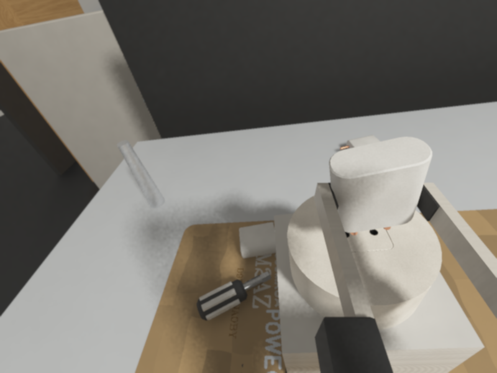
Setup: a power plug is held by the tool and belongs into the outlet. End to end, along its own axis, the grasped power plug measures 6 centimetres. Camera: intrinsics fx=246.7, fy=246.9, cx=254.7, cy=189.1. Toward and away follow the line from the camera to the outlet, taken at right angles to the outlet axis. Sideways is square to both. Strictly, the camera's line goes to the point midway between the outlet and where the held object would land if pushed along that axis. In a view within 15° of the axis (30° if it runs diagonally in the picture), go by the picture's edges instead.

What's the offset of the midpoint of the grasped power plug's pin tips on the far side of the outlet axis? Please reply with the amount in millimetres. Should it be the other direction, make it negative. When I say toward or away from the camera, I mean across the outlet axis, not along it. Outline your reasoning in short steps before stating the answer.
Tip at [370, 230], outlet at [359, 233]
Gap along the axis ≈ 18.4 mm
Pushed straight in, it lands at [365, 247]
Its miss has a component of 12.3 px towards the camera
Scale that way ≈ 1.17 px/mm
Offset = 12.3 / 1.17 = 10.5 mm
=> -10.5

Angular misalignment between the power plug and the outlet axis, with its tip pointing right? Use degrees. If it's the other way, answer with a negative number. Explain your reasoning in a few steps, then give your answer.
Tip at [370, 230]
50 mm back along its center line: [376, 172]
If it were straight, that would be at [386, 163]
The difference has a component of 8.3 px left
At about 2.36 px/mm, that's 8.3 / 2.36 = 3.5 mm
Its tail end leans asin(3.5 / 50) = 4° that way, so its tip points right
=> 4

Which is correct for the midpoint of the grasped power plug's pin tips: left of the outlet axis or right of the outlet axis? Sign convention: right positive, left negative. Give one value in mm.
5.6

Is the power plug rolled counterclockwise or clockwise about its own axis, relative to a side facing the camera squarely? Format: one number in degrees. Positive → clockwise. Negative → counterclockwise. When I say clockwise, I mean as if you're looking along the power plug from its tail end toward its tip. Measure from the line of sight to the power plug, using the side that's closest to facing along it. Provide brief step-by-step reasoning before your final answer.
Across its tip, its midline runs from [350, 233] to [390, 226]
Square to the camera, that would run from [349, 227] to [391, 233]
So it's rolled about 22° counterclockwise
=> -22

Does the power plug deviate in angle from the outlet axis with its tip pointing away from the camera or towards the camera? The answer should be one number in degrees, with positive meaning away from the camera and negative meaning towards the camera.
8

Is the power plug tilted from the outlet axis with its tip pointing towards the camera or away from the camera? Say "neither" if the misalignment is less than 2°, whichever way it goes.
away
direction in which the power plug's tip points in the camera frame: [0.27, 0.66, 0.70]
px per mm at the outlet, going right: 1.6
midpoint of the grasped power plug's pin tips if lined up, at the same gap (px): [363, 215]
